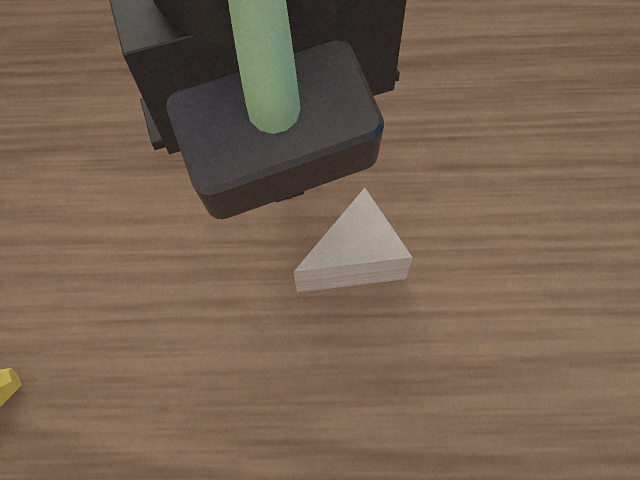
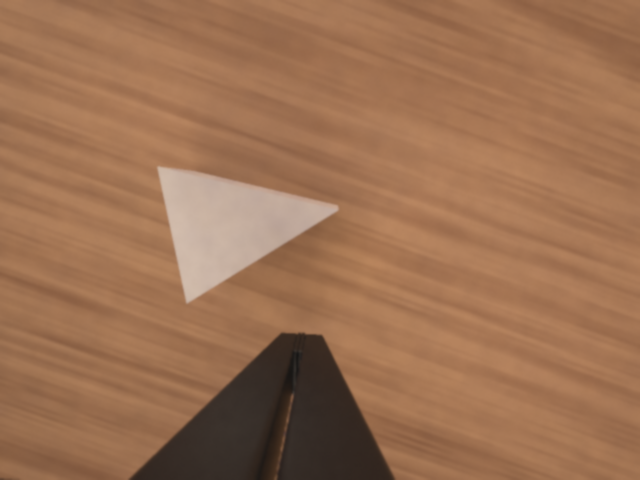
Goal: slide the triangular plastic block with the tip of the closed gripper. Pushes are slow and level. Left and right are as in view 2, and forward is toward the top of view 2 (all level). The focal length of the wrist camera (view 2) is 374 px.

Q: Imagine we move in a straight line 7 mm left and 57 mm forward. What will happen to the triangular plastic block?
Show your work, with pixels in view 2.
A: The push goes from (301, 352) to (279, 201).
In view 2, it goes mostly up.
The center of mass is at (239, 223).
The push's line passes right of the center of mass.
Pushing up, right of the center of mass, turns it counterclockwise.
Answer: It slides, and turns counterclockwise by about 45° (seen from above).

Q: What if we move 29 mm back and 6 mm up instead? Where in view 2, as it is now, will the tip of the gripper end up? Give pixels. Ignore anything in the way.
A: (300, 433)
